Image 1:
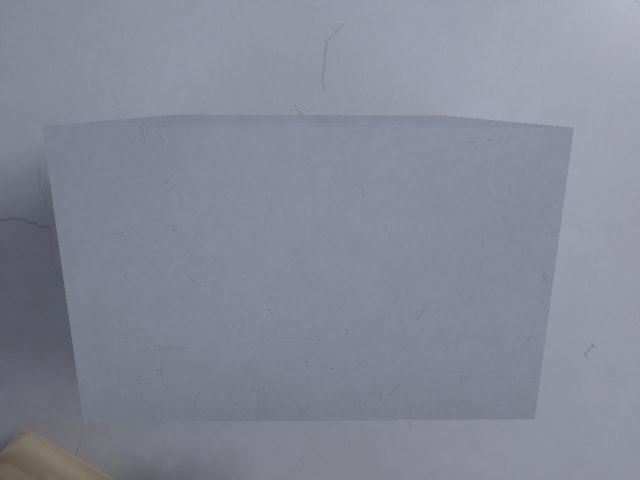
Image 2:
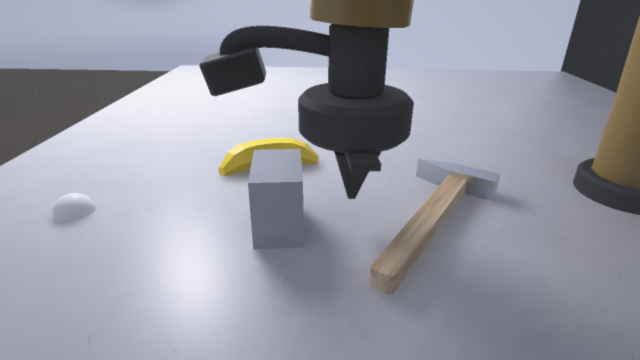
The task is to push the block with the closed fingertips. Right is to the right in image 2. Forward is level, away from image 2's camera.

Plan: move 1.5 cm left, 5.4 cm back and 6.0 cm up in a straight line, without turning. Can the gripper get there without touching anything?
Yes
